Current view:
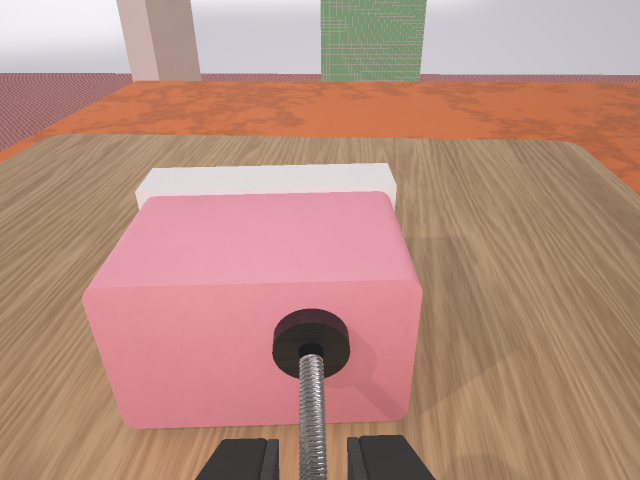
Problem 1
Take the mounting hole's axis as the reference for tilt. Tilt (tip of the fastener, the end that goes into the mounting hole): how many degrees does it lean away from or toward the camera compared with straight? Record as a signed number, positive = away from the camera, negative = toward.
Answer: -11.1°

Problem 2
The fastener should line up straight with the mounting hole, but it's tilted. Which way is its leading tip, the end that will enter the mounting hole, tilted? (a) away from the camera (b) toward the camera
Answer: b

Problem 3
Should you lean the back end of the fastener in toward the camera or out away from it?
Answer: toward
